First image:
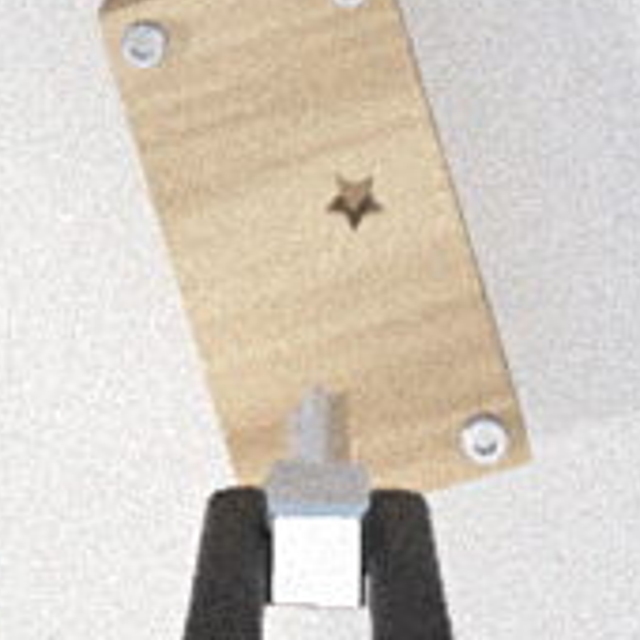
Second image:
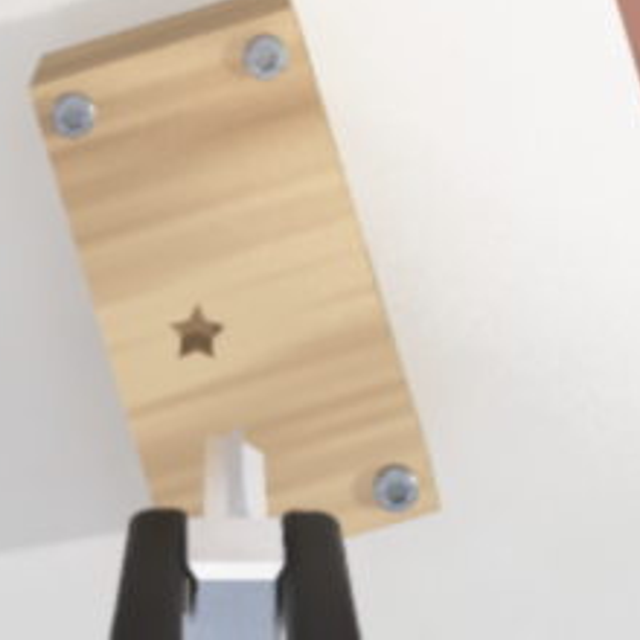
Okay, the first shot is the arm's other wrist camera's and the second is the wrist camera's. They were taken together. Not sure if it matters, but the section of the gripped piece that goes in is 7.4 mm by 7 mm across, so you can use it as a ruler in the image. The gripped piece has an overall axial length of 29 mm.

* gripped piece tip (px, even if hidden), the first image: (321,409)
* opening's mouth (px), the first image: (355,201)
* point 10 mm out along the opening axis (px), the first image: (357,232)
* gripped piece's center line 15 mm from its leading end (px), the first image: (319,483)
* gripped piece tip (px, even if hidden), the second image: (230,451)
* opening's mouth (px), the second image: (196,335)
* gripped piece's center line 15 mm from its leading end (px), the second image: (232,531)
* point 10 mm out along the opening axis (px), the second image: (194,369)
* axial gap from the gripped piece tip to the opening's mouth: 42 mm
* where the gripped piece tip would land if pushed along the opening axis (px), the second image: (230,292)
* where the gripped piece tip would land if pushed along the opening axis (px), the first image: (319,245)
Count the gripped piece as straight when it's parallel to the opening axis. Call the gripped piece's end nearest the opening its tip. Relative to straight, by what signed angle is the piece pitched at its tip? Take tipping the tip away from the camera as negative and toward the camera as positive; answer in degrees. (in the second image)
+2°
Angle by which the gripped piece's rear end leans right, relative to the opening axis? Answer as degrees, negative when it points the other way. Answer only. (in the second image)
1
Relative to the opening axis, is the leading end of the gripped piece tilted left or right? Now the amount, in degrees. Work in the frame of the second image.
1° left
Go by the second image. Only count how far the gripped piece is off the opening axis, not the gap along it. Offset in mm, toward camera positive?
6 mm
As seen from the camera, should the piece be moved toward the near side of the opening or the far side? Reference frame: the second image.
far
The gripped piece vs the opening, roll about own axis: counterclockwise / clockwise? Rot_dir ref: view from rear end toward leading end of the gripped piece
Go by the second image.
clockwise
